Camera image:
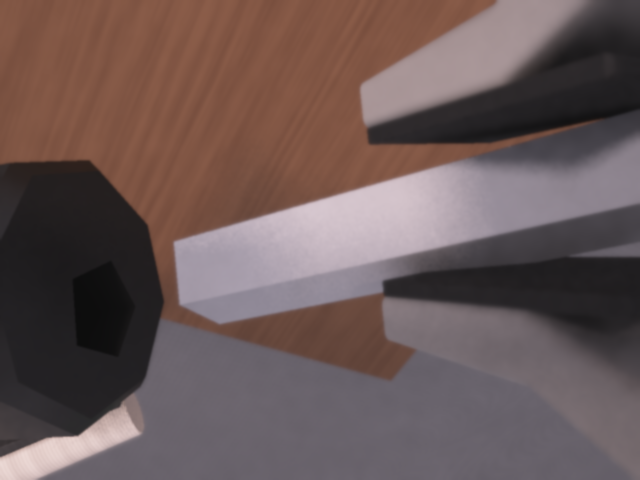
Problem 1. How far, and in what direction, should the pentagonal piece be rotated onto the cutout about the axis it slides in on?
5 degrees counterclockwise
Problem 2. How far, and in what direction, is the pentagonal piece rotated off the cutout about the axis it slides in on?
5 degrees clockwise
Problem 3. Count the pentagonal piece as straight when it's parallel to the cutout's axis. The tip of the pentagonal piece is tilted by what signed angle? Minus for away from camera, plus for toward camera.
-10°
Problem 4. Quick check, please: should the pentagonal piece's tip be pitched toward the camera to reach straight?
Yes
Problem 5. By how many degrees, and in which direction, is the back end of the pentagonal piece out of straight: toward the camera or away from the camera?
10°, toward the camera
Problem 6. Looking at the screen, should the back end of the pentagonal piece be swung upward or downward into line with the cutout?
downward
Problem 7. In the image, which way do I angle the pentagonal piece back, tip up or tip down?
Tip up
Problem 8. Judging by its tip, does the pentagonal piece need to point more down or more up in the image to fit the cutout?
up
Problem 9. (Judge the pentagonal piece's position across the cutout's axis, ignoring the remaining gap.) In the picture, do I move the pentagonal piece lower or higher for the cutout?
Move it lower in the picture.
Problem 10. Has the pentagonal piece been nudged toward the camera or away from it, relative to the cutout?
Away from it
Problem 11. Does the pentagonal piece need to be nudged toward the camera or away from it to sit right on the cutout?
Toward it
